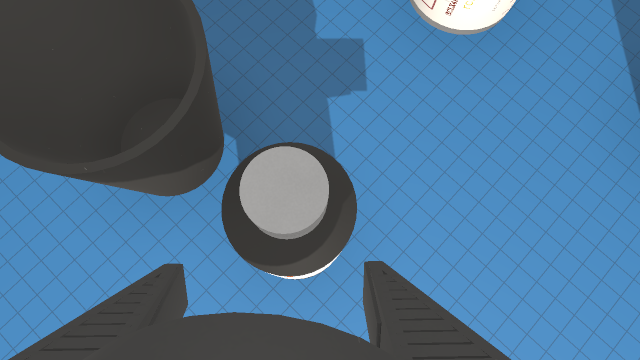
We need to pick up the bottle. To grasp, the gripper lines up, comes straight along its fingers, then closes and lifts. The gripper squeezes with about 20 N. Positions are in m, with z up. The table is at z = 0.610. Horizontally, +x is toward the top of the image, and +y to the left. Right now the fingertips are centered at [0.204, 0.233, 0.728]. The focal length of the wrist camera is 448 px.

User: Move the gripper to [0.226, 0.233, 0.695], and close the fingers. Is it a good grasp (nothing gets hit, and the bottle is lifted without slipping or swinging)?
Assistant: Yes

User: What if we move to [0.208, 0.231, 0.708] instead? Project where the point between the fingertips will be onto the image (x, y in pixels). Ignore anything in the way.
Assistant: [288, 270]
